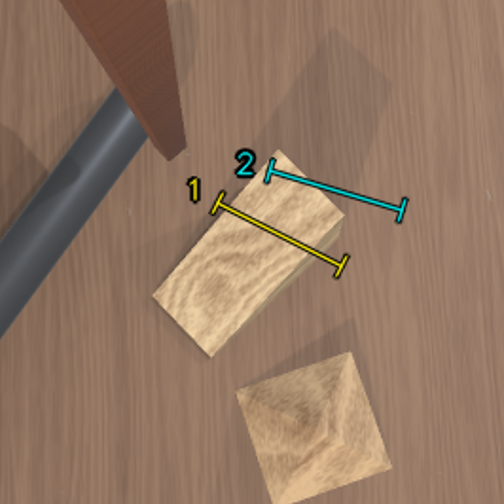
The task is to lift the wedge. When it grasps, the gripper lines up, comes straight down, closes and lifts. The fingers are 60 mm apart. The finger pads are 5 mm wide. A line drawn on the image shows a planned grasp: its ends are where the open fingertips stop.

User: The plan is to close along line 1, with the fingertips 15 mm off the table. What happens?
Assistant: It's held firmly, and lifts cleanly.
